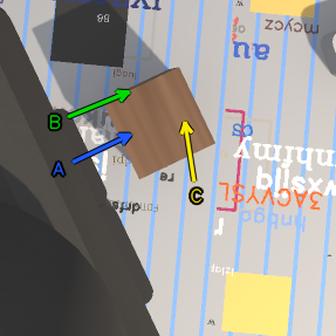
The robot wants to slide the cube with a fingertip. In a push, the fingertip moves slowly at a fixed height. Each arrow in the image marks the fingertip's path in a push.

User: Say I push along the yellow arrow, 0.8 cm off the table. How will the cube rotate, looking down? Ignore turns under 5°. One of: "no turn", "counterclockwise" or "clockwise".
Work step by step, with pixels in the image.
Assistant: The push goes from [194, 180] to [185, 123].
In the image, it goes mostly up.
The center of mass is at [155, 120].
The push's line passes right of the center of mass.
Pushing up, right of the center of mass, turns it counterclockwise.
Answer: counterclockwise
